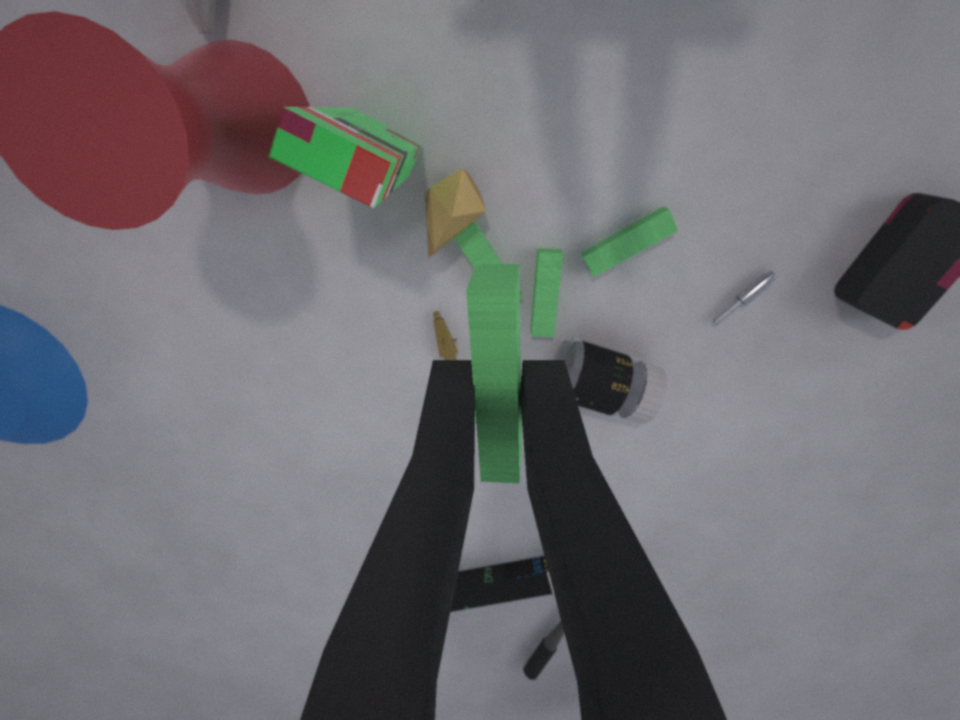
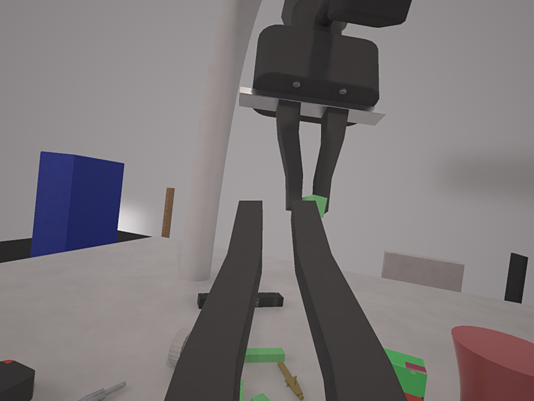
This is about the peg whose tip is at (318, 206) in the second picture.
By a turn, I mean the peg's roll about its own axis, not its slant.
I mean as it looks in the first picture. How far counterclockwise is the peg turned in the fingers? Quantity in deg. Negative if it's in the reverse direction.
-6.7
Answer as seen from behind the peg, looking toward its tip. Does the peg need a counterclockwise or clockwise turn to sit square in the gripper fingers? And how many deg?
Clockwise, 6.7°
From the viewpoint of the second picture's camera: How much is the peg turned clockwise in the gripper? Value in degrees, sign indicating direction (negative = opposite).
6.7
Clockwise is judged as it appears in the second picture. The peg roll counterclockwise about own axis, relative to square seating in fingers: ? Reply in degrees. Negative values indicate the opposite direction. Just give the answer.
-6.7
